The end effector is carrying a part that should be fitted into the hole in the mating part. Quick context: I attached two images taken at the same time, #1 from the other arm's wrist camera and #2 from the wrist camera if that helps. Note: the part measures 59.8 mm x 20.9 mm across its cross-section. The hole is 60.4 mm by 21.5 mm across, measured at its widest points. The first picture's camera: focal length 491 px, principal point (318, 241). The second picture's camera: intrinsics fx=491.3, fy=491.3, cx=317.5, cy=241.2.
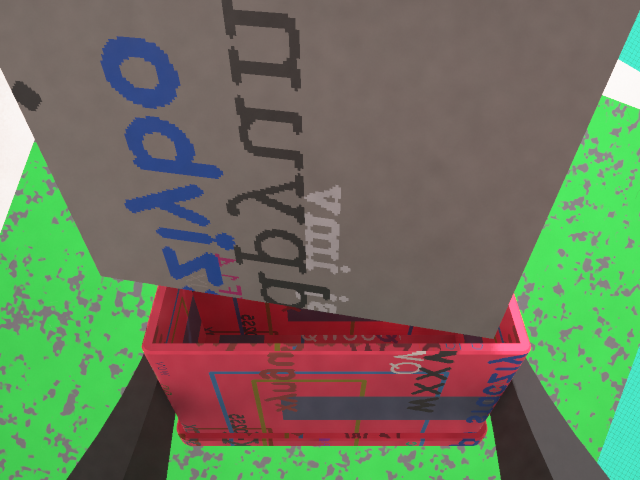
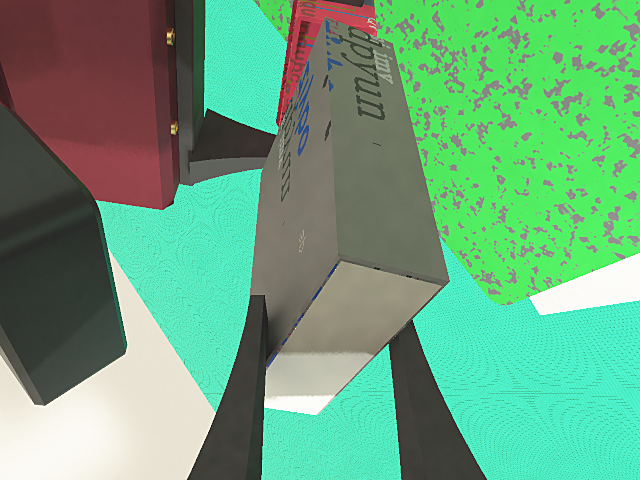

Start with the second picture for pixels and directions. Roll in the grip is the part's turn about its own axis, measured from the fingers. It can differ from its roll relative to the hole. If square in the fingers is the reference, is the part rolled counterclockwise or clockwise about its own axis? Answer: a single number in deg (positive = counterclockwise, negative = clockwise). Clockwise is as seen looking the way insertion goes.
-22
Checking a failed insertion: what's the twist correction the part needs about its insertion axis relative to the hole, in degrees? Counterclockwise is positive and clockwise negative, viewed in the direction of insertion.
11°
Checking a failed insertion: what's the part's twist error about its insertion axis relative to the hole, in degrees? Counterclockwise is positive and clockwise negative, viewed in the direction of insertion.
-11°
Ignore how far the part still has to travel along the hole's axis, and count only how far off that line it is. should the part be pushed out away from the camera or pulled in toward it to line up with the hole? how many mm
pushed out away from the camera, 5.7 mm
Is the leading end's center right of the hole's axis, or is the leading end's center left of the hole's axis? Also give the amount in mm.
0.5 mm right
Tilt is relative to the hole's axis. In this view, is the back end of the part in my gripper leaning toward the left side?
No
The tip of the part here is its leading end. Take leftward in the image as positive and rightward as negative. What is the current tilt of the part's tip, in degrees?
3°
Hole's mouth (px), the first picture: (334, 290)
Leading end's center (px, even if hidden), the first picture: (301, 257)
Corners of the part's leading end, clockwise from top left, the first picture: (157, 196), (485, 239), (490, 337), (104, 276)
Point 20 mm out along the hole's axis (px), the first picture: (338, 209)
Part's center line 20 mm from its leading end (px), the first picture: (297, 156)
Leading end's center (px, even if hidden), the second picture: (319, 114)
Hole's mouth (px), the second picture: (318, 112)
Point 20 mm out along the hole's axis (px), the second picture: (316, 148)
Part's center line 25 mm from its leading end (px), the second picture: (321, 164)
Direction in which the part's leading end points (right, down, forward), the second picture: [-0.01, -0.75, 0.66]
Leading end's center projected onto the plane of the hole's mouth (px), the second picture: (320, 98)
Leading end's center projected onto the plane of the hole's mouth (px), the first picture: (302, 291)
